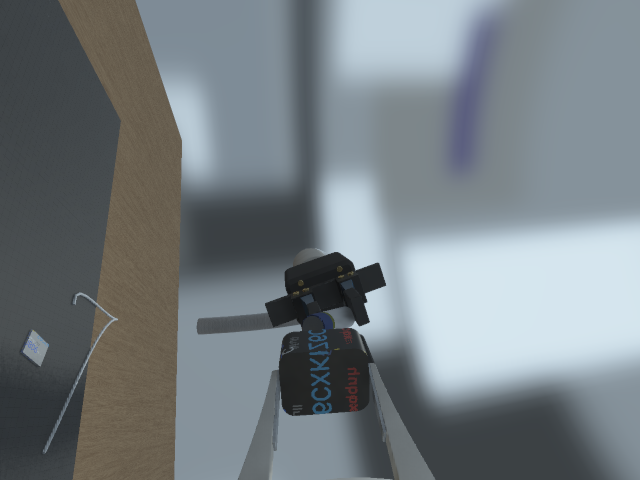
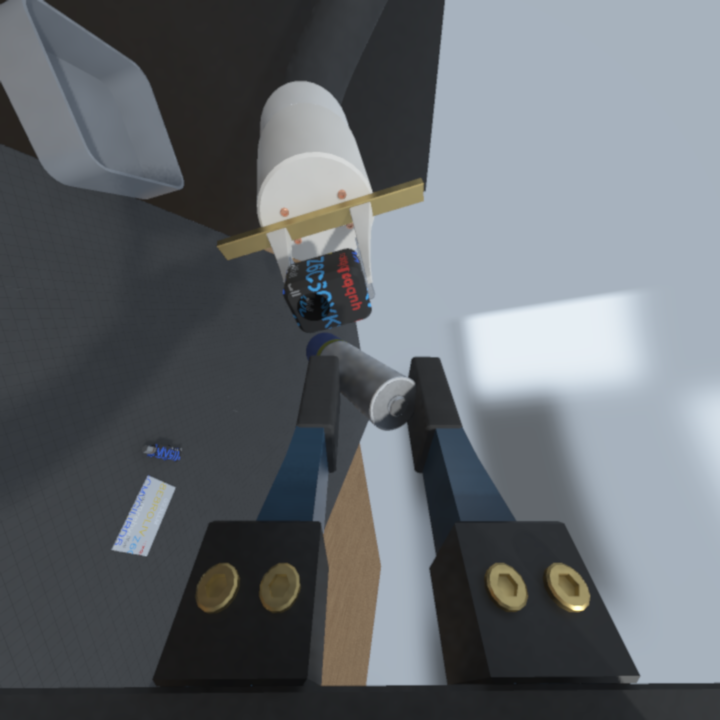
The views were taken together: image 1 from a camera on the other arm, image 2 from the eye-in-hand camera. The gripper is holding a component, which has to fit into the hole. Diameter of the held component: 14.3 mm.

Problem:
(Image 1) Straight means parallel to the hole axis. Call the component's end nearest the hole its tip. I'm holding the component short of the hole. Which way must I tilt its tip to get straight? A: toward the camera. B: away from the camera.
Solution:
B

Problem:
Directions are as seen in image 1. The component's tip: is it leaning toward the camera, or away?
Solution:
toward

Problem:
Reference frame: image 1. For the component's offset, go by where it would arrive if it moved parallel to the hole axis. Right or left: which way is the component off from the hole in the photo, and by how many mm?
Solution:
Right, 3.2 mm

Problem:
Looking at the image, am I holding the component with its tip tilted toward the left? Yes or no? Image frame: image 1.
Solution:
Yes

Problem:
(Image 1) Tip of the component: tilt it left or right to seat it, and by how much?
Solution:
Right by 27.1°

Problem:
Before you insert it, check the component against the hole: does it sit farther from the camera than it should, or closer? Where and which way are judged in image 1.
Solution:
Closer

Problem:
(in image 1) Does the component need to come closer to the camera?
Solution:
No.
